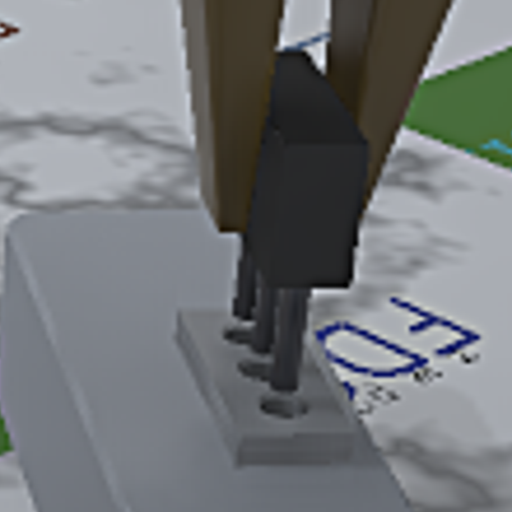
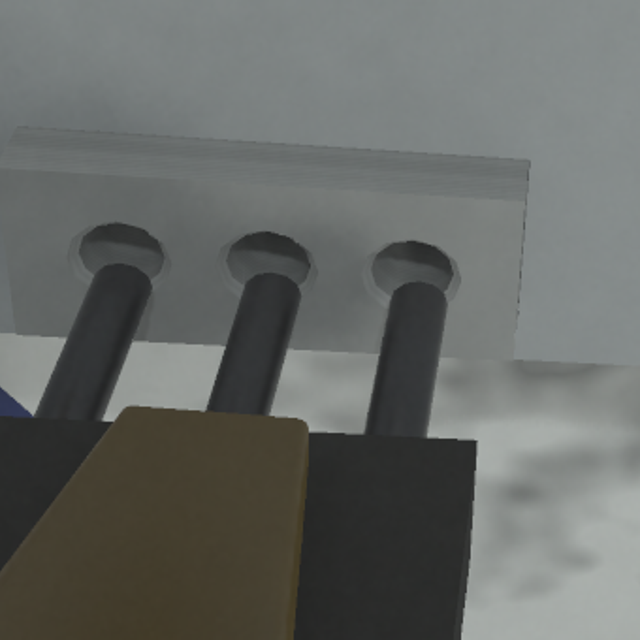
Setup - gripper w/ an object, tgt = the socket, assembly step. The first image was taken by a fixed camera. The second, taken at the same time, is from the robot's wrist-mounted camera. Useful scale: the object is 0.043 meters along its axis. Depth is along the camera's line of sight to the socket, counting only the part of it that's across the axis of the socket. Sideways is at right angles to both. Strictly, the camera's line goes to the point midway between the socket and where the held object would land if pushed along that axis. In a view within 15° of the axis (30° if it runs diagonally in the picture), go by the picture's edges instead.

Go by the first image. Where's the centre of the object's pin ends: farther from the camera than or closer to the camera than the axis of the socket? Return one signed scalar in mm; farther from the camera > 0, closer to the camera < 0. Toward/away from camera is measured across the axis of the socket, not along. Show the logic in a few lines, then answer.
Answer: The first image: tip at (264, 349), socket at (263, 368)
The second image: tip at (272, 294), socket at (266, 269)
Let g be the gap along the axis, d the offset away from the first image's camera, and s the offset to the right in the first image
s ≈ -0.2 mm
In the first image it looks 3.0 mm out along the axis: 0.89 g + 0.45 d = 3.0
In the second image it looks 1.0 mm across the axis (right is positive): 1.0 d - 0.08 s = 1.0
Solving: g = 2.9 mm, d = 1.0 mm
Answer: 1.0
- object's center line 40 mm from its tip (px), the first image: (293, 114)
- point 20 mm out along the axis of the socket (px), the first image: (278, 253)
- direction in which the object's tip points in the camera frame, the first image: [-0.09, 0.87, 0.48]
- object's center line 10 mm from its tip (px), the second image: (245, 384)
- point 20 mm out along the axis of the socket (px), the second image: (212, 455)
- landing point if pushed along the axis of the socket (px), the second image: (278, 270)
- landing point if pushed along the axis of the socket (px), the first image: (262, 365)

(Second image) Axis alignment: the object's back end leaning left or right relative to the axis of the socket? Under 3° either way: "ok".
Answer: ok
